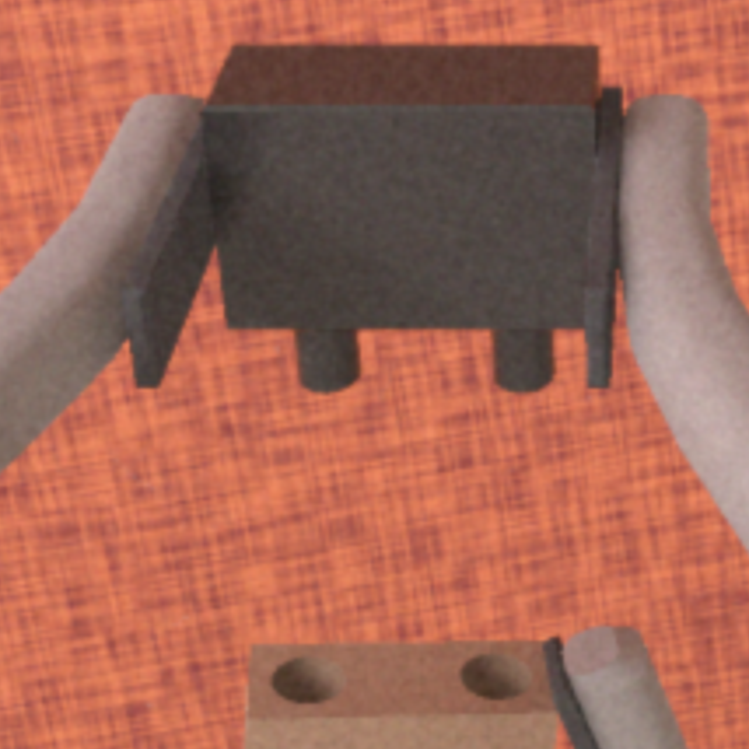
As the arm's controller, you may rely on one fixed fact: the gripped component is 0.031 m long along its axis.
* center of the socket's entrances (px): [403, 678]
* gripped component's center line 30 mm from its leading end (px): [407, 86]
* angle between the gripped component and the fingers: 90 degrees
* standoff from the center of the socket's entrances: 31 mm
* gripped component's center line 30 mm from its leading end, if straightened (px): [457, 66]
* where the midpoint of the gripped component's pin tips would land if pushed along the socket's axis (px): [399, 670]
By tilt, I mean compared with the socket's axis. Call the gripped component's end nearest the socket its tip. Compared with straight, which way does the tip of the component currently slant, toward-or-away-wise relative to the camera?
Away from the camera
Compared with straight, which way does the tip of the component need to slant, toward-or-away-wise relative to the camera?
Toward the camera
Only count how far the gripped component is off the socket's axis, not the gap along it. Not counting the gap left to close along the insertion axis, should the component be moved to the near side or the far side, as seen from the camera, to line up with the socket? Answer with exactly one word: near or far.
near
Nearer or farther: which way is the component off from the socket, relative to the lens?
Farther
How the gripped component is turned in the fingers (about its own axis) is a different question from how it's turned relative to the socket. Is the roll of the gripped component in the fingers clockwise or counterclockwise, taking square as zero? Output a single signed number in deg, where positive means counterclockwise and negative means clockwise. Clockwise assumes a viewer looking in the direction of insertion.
0
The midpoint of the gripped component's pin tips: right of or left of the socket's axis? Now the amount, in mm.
0 mm
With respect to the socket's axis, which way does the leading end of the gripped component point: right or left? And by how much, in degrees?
right, 8 degrees
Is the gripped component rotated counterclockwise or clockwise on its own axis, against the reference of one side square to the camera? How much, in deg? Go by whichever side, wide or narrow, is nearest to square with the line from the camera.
clockwise, 9 degrees
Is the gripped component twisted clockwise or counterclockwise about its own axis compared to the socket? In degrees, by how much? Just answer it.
clockwise, 10 degrees
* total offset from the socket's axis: 1 mm
